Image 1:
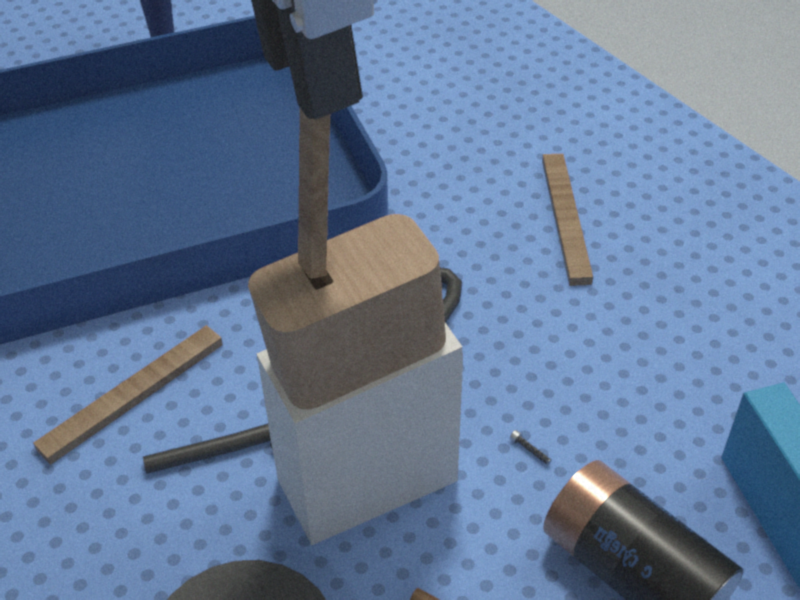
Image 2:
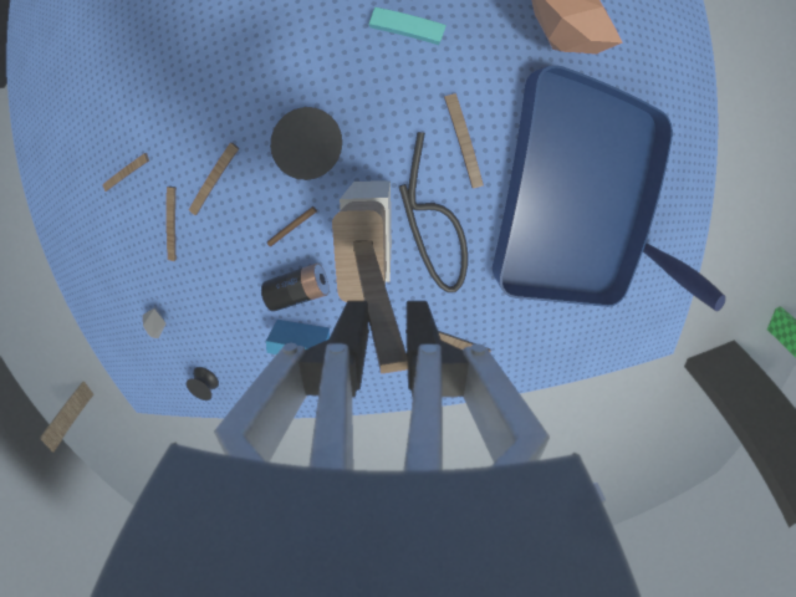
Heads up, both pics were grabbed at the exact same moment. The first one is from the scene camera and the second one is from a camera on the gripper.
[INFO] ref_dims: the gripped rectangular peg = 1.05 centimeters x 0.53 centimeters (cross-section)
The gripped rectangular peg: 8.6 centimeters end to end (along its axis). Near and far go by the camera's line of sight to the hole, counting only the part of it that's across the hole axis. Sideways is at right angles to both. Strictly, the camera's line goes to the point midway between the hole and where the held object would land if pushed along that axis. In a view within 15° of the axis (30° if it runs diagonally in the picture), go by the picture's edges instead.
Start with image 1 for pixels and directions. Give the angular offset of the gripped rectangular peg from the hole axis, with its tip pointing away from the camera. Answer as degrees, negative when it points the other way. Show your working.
Tip at [312, 268]
30 mm back along its center line: [313, 178]
If it were straight, that would be at [296, 197]
The difference has a component of 19.7 px away from the camera
At about 2.37 px/mm, that's 19.7 / 2.37 = 8.3 mm
Its back end leans asin(8.3 / 30) = 16° that way, so its tip points toward the camera
Answer: -16

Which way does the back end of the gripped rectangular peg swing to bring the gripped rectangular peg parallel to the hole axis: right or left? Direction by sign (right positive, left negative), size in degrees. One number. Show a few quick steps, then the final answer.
Tip at [312, 268]
30 mm back along its center line: [313, 178]
If it were straight, that would be at [296, 197]
The difference has a component of 21.1 px right
At about 3.51 px/mm, that's 21.1 / 3.51 = 6.0 mm
Its back end leans asin(6.0 / 30) = 12° that way, so its tip points left
Answer: -12

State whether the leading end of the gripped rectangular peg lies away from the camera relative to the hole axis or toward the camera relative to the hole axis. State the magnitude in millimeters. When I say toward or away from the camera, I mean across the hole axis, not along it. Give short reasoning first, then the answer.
Image 1: tip at [312, 268], hole at [317, 274]
Image 2: tip at [362, 245], hole at [363, 246]
Let g be the gap along the axis, d the offset away from image 1's camera, and s the offset to the right in image 1
s ≈ -1.3 mm
In image 1 it looks 2.0 mm out along the axis: 0.69 g + 0.73 d = 2.0
In image 2 it looks -0.4 mm across the axis (right is positive): 0.99 d + 0.13 s = -0.4
Solving: g = 3.1 mm, d = -0.2 mm
Answer: toward, 0.2 mm

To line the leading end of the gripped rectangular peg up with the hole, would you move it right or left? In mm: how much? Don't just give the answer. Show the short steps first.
Tip at [312, 268], hole at [317, 274]
Gap along the axis ≈ 3.1 mm
Pushed straight in, it lands at [313, 275]
Its miss has a component of 4.1 px left
Scale that way ≈ 3.29 px/mm
Offset = 4.1 / 3.29 = 1.2 mm
Answer: right, 1.2 mm
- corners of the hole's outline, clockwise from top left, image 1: [300, 266], [319, 258], [334, 282], [315, 290]
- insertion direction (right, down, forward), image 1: [0.09, 0.65, 0.75]
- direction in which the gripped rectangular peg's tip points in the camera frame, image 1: [-0.06, 0.86, 0.51]
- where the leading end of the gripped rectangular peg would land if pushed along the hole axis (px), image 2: [363, 244]
